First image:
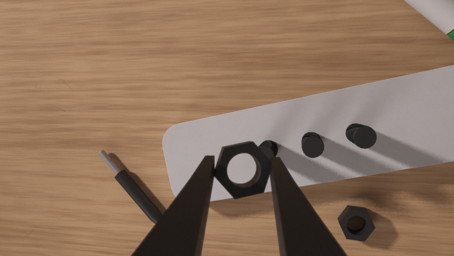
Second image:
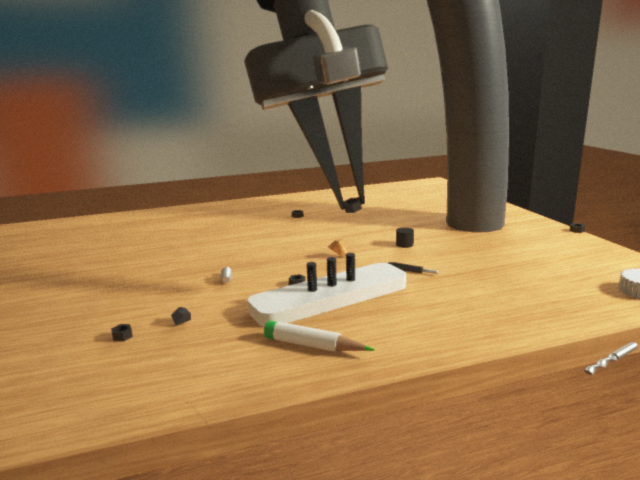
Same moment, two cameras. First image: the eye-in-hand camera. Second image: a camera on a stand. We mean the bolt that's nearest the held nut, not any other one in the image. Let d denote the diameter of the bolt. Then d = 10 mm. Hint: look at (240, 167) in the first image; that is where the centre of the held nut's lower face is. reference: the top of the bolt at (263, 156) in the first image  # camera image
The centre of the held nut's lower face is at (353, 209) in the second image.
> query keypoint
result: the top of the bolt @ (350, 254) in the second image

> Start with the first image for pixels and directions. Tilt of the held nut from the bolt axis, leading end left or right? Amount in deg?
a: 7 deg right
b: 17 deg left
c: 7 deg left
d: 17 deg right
b

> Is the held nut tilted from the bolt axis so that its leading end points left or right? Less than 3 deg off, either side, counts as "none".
Left

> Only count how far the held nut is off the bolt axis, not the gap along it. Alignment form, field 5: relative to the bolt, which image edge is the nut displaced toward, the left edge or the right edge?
Left edge

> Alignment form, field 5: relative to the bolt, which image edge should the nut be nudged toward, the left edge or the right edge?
Right edge

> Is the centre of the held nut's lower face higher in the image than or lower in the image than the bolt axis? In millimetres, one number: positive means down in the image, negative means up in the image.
-2.3

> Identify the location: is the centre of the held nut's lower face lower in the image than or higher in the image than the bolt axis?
Higher

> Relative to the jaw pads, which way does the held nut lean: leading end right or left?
Left
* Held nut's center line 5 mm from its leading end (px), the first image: (242, 169)
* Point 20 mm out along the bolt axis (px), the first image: (258, 162)
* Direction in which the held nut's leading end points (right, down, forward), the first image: [-0.10, 0.02, 0.99]
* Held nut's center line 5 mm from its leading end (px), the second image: (352, 204)
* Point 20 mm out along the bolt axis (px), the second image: (350, 235)
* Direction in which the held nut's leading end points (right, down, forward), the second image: [0.28, 0.84, 0.46]
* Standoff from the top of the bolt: 46.8 mm
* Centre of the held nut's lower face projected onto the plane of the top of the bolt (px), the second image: (354, 254)
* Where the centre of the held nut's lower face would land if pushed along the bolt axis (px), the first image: (256, 150)

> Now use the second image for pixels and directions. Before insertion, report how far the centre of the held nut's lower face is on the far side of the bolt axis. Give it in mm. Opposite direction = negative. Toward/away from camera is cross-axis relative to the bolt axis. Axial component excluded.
-1.1

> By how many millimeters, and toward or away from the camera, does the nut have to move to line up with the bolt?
1.1 mm away from the camera.
